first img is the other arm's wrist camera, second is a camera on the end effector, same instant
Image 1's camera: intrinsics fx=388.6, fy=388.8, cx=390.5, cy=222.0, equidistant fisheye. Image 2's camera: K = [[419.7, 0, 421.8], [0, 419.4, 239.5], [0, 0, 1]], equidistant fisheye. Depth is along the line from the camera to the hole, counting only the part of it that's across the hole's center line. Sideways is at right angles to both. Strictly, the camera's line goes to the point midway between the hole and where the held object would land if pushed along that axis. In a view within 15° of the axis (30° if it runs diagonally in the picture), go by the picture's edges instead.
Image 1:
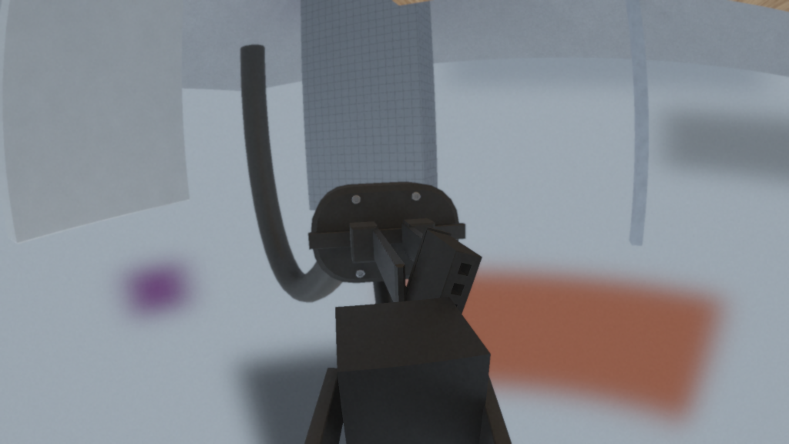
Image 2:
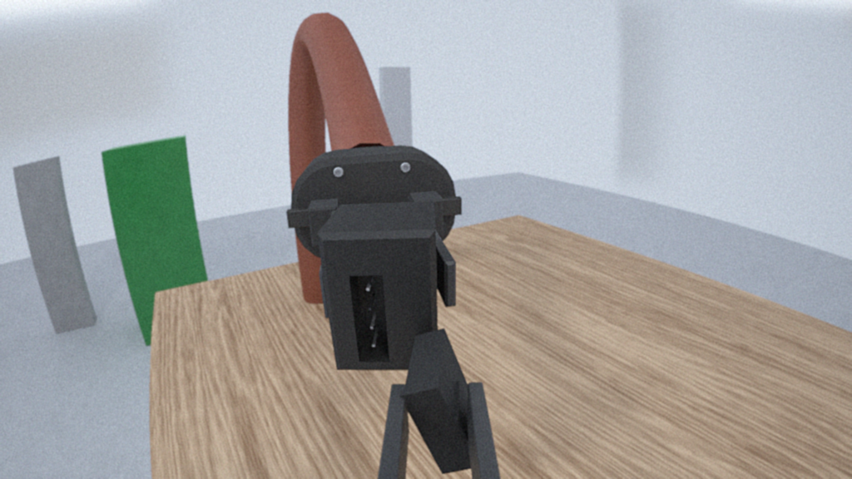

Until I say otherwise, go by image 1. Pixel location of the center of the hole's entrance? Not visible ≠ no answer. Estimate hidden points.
(383, 357)

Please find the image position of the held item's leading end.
(454, 299)

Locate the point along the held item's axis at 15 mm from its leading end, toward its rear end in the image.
(436, 280)

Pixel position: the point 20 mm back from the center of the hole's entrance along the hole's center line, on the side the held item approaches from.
(375, 326)

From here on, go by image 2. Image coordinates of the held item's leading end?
(446, 369)

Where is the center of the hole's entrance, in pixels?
(370, 321)

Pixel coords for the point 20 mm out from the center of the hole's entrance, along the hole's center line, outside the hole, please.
(359, 363)

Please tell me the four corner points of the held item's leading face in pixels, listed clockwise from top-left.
(415, 335), (444, 327), (474, 399), (447, 405)

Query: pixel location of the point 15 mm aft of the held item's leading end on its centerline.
(443, 402)

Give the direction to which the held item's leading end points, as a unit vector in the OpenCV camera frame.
[0.10, -0.32, 0.94]

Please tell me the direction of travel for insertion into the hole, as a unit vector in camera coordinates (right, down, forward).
[0.02, -0.32, 0.95]

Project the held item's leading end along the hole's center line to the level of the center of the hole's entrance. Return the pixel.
(446, 367)

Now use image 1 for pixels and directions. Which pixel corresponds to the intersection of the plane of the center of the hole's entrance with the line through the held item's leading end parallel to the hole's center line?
(454, 300)

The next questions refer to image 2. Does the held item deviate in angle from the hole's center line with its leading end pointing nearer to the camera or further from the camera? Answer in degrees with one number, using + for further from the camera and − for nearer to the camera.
-1

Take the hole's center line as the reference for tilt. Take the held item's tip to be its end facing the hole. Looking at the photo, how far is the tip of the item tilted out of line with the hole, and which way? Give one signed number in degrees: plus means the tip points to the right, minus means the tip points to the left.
5°

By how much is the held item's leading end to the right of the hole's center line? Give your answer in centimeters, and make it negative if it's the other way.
2.24

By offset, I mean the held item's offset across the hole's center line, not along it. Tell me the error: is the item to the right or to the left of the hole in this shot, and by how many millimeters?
To the right, 22.4 millimeters

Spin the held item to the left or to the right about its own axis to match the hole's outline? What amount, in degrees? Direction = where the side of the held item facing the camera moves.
Right, 19°

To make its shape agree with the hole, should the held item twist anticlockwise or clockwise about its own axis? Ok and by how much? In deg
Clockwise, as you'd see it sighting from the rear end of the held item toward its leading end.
Clockwise, 19°

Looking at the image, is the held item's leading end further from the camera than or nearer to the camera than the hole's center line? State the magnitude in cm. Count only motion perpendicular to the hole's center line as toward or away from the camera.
Further, 1.35 cm

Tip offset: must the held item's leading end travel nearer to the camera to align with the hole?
Yes

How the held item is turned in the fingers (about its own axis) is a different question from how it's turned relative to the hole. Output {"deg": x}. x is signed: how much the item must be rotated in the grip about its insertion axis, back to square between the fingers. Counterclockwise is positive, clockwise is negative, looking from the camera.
{"deg": -19}

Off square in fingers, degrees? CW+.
-19°

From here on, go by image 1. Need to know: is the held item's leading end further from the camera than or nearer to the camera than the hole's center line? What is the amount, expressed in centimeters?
Nearer, 0.76 cm
